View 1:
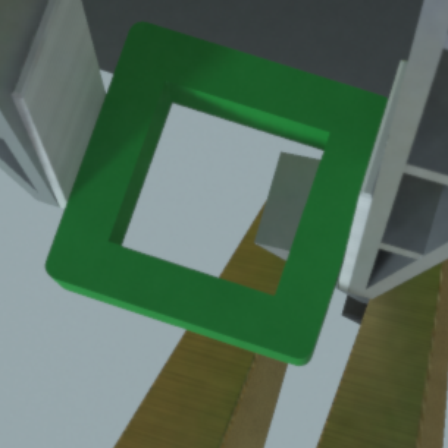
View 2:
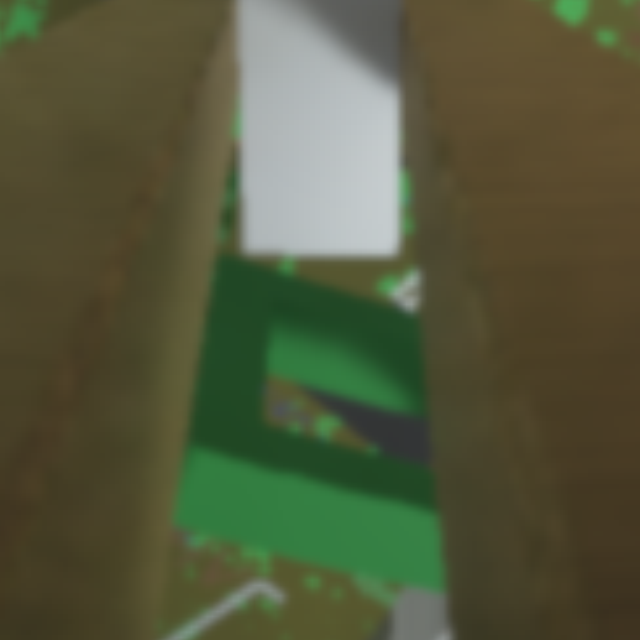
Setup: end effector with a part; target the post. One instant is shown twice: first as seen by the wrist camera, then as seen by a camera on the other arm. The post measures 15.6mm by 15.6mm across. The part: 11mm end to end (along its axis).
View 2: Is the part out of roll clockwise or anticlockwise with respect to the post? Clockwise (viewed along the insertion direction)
Clockwise

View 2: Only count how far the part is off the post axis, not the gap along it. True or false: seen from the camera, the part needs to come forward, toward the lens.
False

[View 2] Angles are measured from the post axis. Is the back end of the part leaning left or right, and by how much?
Left, 21°

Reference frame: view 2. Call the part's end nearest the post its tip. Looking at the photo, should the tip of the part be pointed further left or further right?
It should be pointed further left.

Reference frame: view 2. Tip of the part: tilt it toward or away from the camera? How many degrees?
Away, 4°

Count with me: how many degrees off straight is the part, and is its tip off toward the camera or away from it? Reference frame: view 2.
4 degrees, toward the camera.

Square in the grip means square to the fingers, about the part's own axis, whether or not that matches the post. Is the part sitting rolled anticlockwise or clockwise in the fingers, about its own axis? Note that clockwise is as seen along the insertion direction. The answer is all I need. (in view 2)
Clockwise

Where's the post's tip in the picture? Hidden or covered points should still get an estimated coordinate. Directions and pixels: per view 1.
[310, 206]

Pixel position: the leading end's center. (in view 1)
[223, 203]

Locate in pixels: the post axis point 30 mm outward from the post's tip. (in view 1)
[234, 153]

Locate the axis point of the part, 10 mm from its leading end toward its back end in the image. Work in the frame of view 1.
[219, 187]

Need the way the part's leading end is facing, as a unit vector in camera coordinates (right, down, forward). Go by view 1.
[0.03, 0.13, 0.99]

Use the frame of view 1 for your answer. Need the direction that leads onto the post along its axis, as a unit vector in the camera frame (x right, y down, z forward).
[0.39, 0.16, 0.91]

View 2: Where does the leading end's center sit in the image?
[376, 386]

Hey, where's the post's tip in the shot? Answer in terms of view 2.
[321, 224]

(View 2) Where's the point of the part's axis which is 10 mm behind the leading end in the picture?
[343, 451]

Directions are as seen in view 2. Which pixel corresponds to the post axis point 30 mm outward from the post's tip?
[323, 450]

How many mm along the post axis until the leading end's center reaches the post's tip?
17.7 mm

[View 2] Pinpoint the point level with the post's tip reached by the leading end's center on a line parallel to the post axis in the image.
[377, 244]

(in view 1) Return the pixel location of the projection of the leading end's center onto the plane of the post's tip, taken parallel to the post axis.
[268, 230]

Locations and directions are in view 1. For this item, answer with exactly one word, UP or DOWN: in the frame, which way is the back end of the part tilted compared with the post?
DOWN

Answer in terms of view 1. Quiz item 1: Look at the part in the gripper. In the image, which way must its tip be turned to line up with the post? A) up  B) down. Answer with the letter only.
B
